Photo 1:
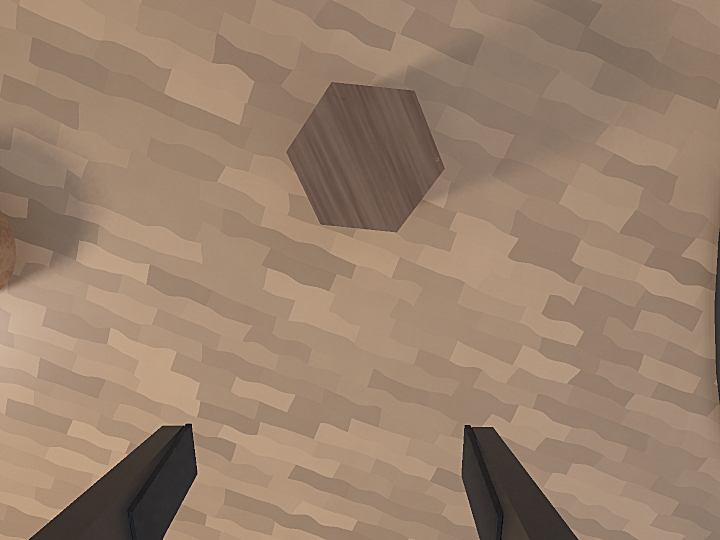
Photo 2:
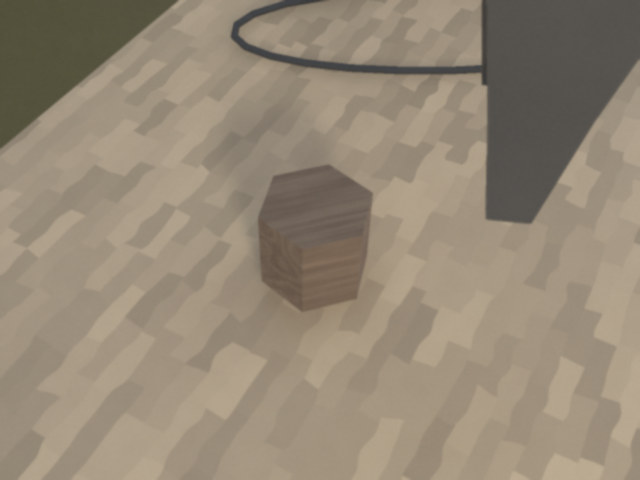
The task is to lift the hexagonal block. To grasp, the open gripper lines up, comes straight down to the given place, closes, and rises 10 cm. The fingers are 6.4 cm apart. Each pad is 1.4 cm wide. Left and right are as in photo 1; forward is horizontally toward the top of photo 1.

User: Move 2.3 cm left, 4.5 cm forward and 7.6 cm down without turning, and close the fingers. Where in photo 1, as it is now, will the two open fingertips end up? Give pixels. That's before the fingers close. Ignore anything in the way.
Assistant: (202, 218) and (367, 217)

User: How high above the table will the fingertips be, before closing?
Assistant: 1.4 cm

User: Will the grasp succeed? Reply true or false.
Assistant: false

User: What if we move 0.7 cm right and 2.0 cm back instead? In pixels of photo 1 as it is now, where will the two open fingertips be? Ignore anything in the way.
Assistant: (231, 517) and (486, 520)

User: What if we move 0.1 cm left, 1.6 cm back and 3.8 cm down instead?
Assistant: (241, 415) and (433, 416)

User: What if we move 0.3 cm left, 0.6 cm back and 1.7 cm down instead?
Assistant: (210, 428) and (439, 429)

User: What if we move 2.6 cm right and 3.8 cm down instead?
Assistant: (320, 373) and (519, 374)

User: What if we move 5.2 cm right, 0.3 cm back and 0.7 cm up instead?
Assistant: (414, 482) and (704, 484)
